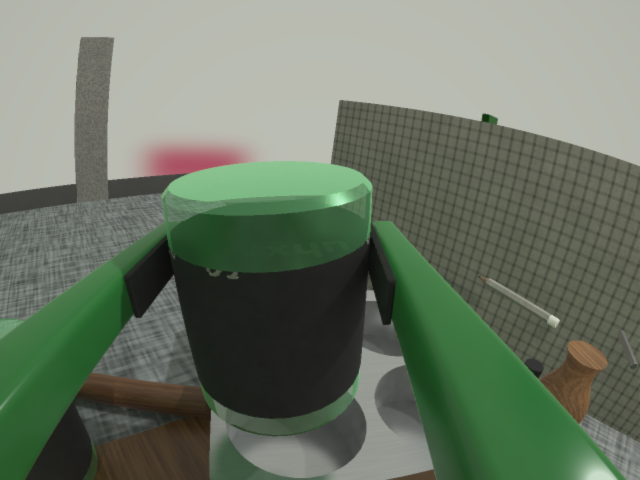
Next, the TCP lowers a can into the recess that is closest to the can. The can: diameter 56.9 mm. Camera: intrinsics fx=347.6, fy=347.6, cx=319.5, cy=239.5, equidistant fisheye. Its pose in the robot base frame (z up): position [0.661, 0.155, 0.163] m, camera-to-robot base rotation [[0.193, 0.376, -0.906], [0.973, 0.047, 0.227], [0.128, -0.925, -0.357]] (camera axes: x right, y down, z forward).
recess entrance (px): [296, 418]
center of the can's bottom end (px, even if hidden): [279, 377]
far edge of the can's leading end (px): [286, 334]
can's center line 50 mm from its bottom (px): [269, 251]
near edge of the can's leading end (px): [271, 434]
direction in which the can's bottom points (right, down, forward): [0.00, 0.93, 0.37]
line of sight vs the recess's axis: 39°
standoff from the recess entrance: 30 mm
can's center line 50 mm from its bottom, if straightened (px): [292, 252]
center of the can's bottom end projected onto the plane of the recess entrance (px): [275, 426]
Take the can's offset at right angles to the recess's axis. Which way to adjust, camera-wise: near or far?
Far.
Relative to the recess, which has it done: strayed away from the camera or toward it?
toward
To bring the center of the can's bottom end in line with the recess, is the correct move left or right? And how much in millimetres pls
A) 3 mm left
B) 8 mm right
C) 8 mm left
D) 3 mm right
B
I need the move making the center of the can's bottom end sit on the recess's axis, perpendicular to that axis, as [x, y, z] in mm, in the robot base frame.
[-4.3, 9.5, 0.0]
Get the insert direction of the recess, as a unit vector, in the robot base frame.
[0.00, 0.00, -1.00]
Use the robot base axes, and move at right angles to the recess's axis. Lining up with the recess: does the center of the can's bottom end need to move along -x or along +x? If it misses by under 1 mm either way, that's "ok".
-x
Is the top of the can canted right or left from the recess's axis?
left
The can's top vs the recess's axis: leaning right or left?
left
